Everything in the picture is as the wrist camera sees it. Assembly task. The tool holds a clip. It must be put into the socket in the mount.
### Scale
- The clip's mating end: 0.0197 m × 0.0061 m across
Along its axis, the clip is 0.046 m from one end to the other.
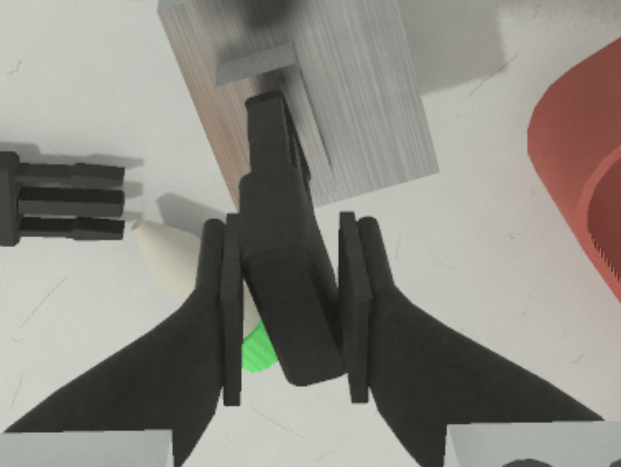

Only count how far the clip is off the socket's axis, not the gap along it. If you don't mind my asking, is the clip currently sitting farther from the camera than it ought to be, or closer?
closer
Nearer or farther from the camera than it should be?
nearer
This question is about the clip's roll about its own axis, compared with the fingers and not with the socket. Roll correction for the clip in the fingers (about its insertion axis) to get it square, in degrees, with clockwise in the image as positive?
17°
